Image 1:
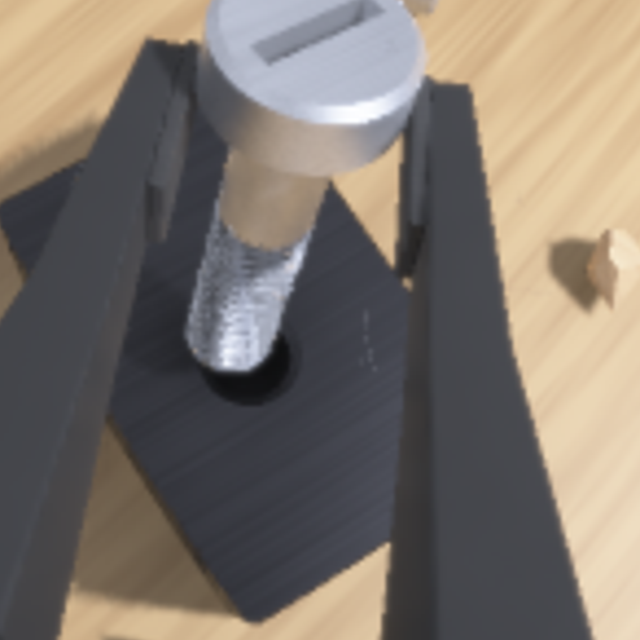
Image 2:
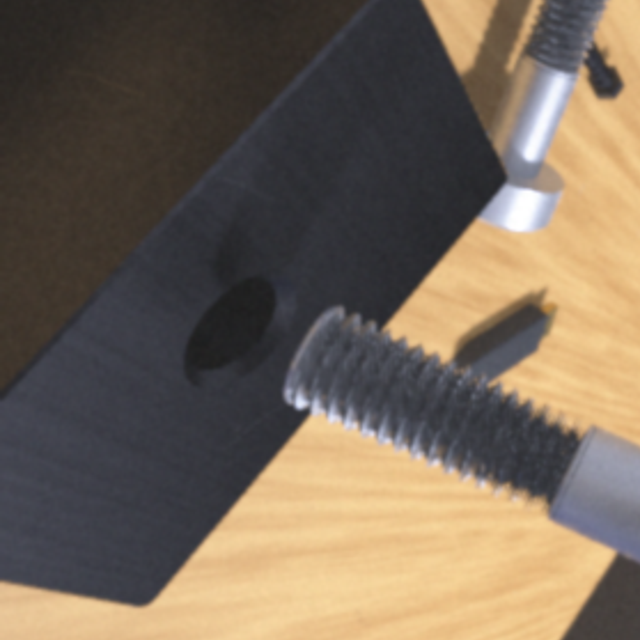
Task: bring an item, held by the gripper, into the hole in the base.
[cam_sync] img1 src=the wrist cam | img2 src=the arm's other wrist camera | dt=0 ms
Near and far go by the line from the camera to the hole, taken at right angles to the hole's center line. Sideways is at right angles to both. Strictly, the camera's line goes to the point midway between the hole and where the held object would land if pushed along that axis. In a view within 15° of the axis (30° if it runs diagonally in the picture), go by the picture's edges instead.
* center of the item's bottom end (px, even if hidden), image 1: (228, 336)
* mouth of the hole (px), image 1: (249, 354)
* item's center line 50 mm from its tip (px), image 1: (276, 175)
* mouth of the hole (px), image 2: (242, 331)
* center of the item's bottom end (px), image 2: (311, 353)
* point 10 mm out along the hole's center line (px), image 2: (290, 367)
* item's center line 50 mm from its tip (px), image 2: (624, 496)
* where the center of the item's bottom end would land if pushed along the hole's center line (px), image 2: (246, 306)
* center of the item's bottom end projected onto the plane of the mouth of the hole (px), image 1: (224, 350)
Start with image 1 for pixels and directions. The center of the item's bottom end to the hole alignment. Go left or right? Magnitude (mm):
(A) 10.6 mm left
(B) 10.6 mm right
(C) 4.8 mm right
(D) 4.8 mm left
C
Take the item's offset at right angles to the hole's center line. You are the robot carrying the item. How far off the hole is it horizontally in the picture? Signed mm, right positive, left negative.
-4.8 mm
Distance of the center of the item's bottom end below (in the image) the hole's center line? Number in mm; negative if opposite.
-0.8
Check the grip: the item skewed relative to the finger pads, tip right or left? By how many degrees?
left, 6°
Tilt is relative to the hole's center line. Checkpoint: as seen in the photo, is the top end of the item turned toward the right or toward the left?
right
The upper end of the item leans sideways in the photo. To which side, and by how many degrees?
Right, 5°
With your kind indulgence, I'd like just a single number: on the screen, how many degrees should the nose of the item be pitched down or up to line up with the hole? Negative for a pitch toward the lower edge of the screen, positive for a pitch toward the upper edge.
+18°
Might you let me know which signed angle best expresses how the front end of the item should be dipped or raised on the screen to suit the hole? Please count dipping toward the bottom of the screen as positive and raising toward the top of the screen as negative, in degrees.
-18°
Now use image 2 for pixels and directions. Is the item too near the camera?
Yes
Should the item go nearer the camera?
No
